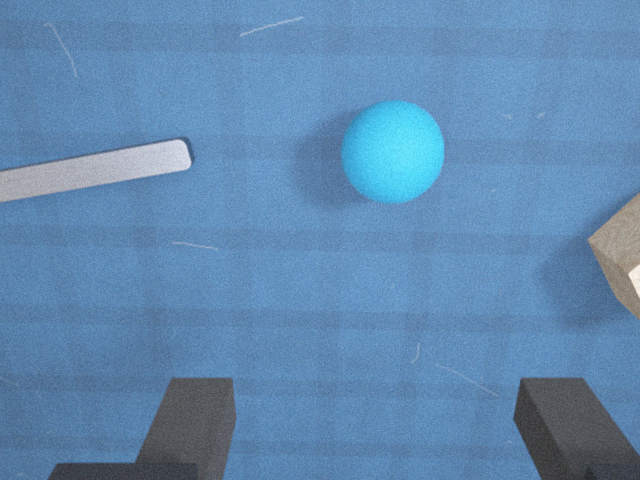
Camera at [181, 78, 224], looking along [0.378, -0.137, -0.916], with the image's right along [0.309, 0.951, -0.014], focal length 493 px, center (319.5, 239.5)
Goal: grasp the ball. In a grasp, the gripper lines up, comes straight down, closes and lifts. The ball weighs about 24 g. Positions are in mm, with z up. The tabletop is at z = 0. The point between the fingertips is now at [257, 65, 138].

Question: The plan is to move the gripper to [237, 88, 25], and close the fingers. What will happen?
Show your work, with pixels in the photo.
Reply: Open fingertips: [316, 156] and [468, 155]
Their height above the table: 25 mm
Way in: clear.
The fingers overlap it by 17 mm from their tips.
Width at the pads: 40 mm
Once gripped, the pads press on it about 10° from head-on.
Weight: about 24 g
Center of mass: [391, 152], 0 mm horizontally from the middle of where it's gripped
The pads can hold that.
Answer: It's held firmly, and lifts cleanly.
